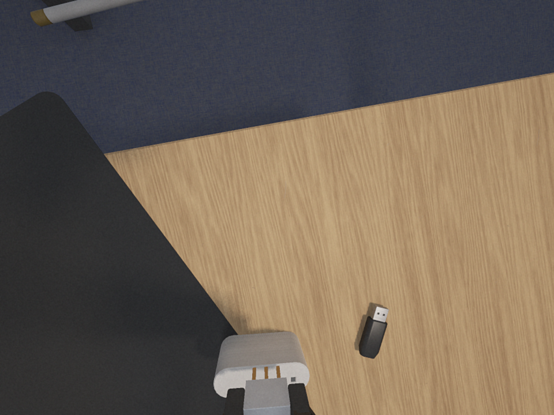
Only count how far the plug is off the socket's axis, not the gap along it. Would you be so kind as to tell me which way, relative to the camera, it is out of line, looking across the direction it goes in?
Toward the camera

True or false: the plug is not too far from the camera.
True

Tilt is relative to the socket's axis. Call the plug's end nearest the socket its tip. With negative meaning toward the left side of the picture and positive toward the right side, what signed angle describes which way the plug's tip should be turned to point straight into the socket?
-2.2°

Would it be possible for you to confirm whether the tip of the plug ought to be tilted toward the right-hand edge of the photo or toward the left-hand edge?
It ought to be tilted toward the left-hand edge.

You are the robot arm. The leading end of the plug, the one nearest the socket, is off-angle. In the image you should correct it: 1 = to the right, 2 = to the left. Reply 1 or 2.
2

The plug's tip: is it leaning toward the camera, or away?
away

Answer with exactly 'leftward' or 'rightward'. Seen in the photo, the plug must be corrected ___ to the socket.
rightward

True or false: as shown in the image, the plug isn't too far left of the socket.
False
